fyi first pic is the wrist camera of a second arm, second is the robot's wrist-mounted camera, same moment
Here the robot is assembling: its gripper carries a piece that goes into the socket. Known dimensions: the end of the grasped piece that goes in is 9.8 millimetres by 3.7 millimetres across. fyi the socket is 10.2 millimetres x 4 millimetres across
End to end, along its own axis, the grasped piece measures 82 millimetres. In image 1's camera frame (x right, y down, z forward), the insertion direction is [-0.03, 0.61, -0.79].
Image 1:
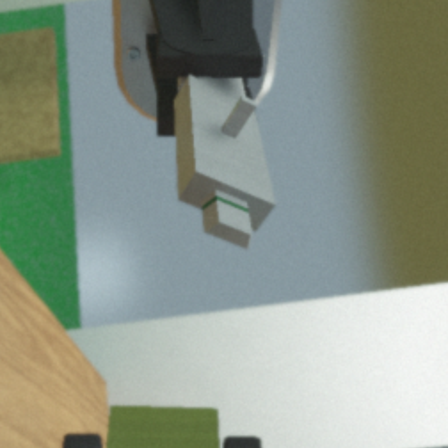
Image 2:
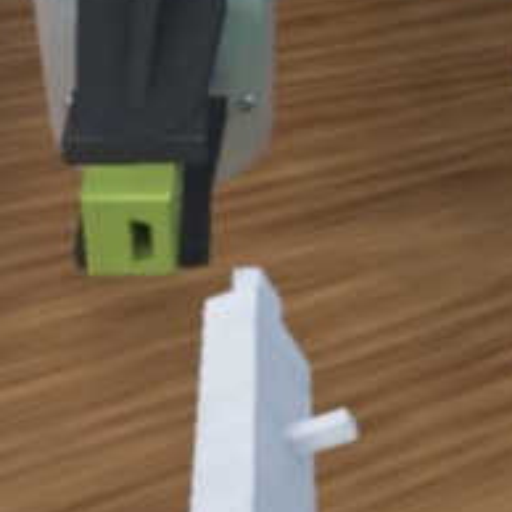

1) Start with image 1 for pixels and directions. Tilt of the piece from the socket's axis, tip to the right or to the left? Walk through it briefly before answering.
Tip at [231, 234]
50 mm back along its center line: [214, 108]
If it were straight, that would be at [220, 102]
The difference has a component of 5.4 px to the left
At about 4.06 px/mm, that's 5.4 / 4.06 = 1.3 mm
Its back end leans asin(1.3 / 50) = 1° that way, so its tip points to the right
=> Right
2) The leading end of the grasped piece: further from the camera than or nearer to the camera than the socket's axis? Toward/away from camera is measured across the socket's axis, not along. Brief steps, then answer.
Image 1: tip at [231, 234], socket at [160, 423]
Image 2: tip at [259, 286], socket at [141, 241]
Let g be the gap along the axis, d the offset away from image 1's camera, and s the offset to the right in image 1
s ≈ 13.6 mm
In image 1 it looks 34.5 mm out along the axis: 0.82 g - 0.57 d + 0.04 s = 34.5
In image 2 it looks 18.5 mm across the axis (right is positive): -1.0 d - 0.09 s = 18.5
Solving: g = 27.7 mm, d = -19.7 mm
=> Nearer
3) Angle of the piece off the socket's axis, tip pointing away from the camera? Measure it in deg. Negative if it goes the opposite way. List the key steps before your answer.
Tip at [231, 234]
50 mm back along its center line: [214, 108]
If it were straight, that would be at [220, 102]
The difference has a component of 6.0 px further from the camera
At about 3.53 px/mm, that's 6.0 / 3.53 = 1.7 mm
Its back end leans asin(1.7 / 50) = 2° that way, so its tip points nearer to the camera
=> -2
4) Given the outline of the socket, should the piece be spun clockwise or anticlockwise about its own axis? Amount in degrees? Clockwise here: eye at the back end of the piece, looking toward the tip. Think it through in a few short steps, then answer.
Across its tip, its midline runs from [209, 226] to [251, 243]
Matched to the socket, that would run from [206, 234] to [255, 235]
So it's rolled about 26° anticlockwise
=> Clockwise, 26 degrees
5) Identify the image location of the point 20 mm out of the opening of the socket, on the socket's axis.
[163, 336]
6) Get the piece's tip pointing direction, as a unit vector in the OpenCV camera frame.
[0.00, 0.58, -0.81]
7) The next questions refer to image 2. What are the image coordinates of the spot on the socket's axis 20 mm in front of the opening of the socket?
[133, 315]
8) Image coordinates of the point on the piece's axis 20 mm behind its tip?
[258, 382]
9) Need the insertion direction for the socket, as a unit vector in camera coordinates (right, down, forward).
[-0.05, -0.57, 0.82]
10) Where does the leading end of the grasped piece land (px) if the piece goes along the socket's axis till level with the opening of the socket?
[254, 183]
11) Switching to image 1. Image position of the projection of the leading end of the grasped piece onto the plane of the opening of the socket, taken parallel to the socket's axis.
[240, 348]
